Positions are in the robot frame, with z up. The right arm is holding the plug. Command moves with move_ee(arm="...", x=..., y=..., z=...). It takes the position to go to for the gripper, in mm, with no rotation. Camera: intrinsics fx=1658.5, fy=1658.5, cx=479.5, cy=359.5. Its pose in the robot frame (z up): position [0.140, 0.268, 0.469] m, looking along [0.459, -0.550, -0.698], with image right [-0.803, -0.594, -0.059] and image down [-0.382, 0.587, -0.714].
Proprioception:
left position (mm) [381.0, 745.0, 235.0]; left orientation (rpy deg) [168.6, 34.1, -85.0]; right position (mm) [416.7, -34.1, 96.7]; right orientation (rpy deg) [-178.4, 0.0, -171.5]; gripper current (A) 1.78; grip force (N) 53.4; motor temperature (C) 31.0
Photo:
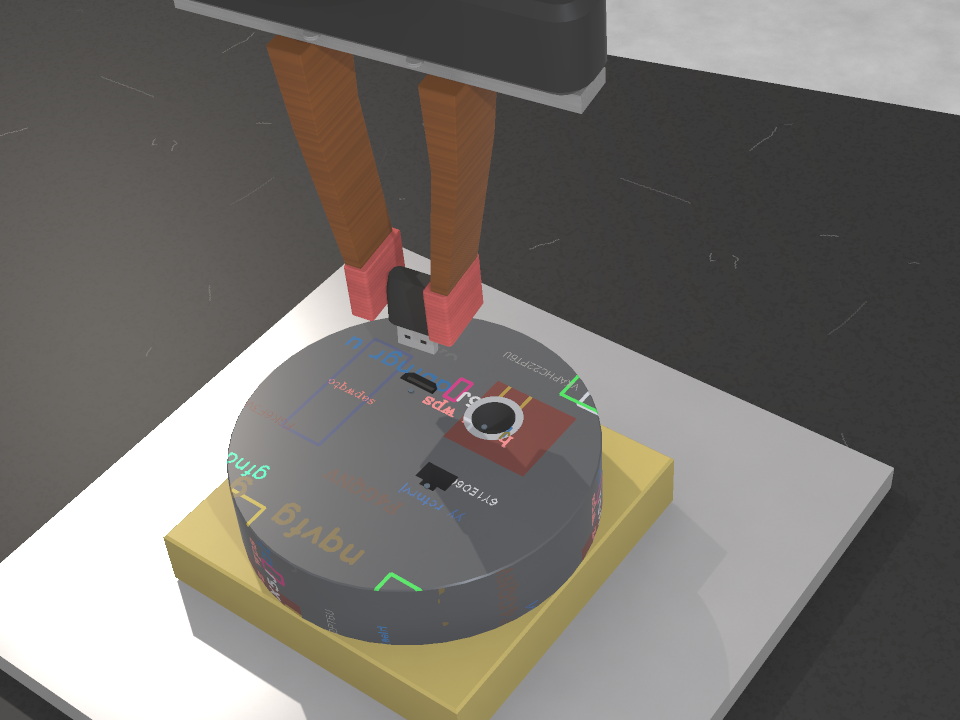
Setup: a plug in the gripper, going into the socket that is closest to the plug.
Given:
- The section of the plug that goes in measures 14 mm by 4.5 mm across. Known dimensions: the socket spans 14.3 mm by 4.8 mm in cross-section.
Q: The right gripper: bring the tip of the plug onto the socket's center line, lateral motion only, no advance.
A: move_ee(arm="right", x=418.2, y=-33.9, z=96.7)

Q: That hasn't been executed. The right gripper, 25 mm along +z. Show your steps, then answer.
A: Now at [416.7, -34.1, 96.7]
Move by [0.0, 0.0, 25.0]
x: 416.7 + 0.0 = 416.7
y: -34.1 + 0.0 = -34.1
z: 96.7 + 25.0 = 121.7
=> move_ee(arm="right", x=416.7, y=-34.1, z=121.7)
